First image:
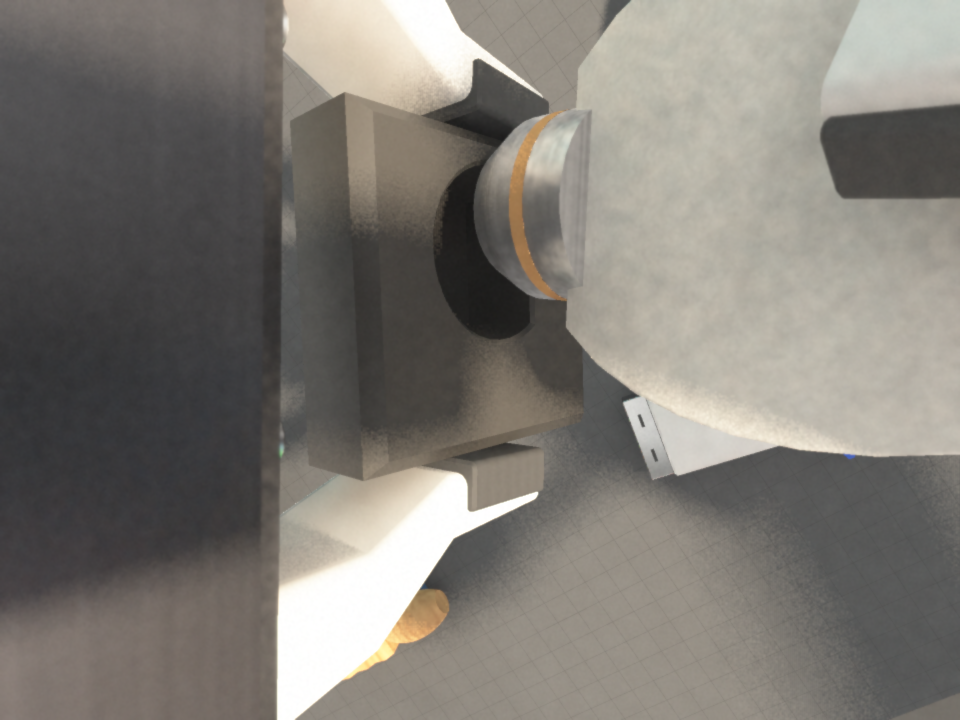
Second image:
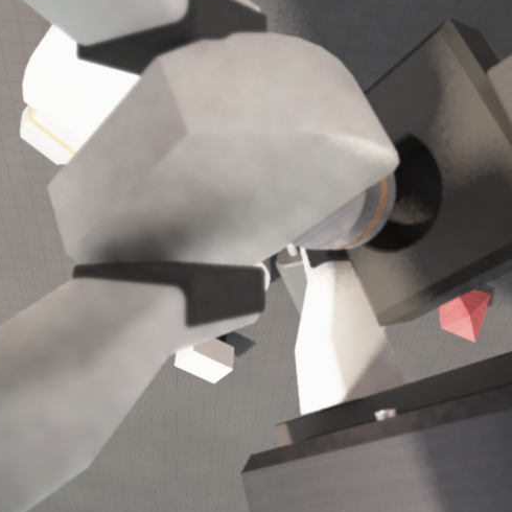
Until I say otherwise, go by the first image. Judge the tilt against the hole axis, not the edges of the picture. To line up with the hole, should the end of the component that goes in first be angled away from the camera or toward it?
toward

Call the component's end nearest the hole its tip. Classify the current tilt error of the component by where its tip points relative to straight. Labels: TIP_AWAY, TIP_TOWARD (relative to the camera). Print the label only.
TIP_AWAY

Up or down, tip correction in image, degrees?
Down 5°

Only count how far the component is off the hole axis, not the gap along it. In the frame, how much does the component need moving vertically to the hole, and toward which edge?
6 mm, toward the bottom edge

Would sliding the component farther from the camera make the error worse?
Yes

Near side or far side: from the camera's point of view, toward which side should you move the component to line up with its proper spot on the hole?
Near side

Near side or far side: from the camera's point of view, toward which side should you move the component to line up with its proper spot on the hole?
Near side
